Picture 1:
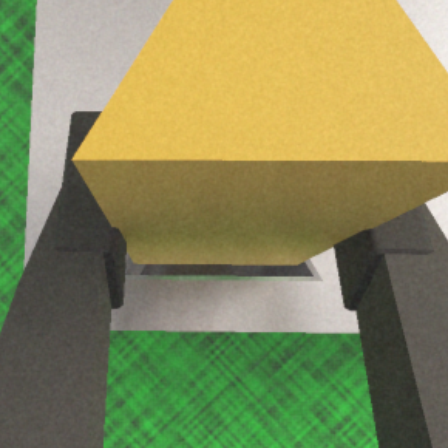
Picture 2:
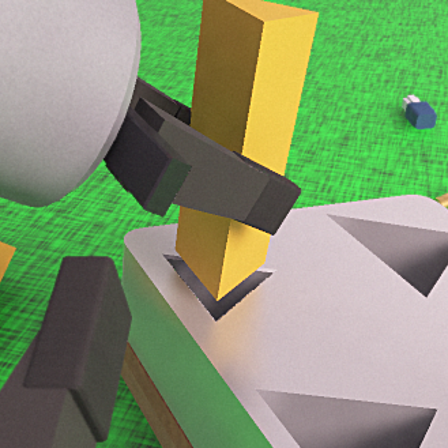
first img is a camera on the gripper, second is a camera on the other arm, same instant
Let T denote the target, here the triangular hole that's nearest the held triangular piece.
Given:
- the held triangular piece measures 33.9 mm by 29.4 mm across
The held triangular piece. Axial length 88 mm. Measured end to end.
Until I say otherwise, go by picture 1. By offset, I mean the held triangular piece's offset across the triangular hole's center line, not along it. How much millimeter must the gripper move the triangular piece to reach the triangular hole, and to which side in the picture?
1 mm to the right
